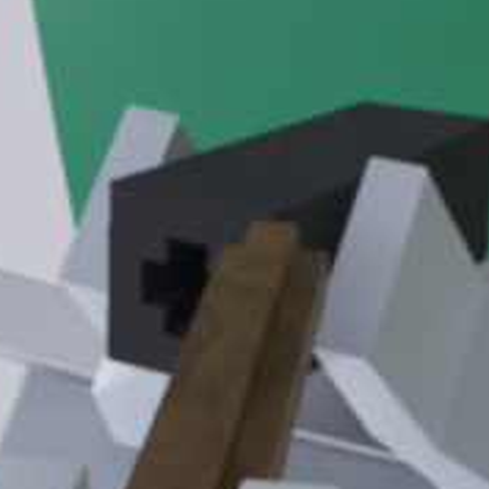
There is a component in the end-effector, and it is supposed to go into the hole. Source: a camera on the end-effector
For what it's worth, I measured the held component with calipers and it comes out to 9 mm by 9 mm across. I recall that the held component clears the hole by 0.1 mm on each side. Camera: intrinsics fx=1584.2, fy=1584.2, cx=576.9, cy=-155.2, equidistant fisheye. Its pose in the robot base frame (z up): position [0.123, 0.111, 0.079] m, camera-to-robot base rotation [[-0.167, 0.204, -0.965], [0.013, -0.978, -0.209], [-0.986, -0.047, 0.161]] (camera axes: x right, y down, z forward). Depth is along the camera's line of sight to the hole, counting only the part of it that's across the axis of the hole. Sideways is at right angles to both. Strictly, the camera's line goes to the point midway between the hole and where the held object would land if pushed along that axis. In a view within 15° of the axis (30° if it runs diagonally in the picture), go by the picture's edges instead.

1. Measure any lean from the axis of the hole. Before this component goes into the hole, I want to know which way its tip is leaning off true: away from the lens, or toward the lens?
Away from the lens
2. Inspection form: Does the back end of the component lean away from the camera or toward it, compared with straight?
The back end leans 11.6° toward the camera.
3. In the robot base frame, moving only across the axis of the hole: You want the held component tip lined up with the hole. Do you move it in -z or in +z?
+z
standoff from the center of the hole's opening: 0.19 cm
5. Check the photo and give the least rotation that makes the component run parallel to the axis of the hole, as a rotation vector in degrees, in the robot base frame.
[3, -19, 10]
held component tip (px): [275, 269]
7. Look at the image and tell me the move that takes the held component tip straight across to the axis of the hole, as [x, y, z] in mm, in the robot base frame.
[-0.4, -4.3, 10.1]
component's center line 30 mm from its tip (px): [216, 452]
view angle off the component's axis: 27.0°
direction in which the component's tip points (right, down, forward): [-0.04, -0.18, 0.98]
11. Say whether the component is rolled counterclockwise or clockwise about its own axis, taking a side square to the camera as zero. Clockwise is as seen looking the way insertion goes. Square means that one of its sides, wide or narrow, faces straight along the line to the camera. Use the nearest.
counterclockwise
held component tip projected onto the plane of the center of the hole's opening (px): [286, 264]
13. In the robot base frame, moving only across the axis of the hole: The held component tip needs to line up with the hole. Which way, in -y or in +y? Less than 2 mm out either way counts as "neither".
-y
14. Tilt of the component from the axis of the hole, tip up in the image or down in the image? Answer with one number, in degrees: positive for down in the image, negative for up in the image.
-18.6
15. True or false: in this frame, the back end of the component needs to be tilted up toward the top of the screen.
True
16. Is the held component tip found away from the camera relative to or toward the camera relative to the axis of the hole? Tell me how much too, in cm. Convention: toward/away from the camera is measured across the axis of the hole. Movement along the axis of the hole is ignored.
toward, 1.08 cm
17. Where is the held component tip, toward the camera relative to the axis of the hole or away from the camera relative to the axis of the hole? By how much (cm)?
toward, 1.08 cm
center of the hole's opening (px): [185, 290]
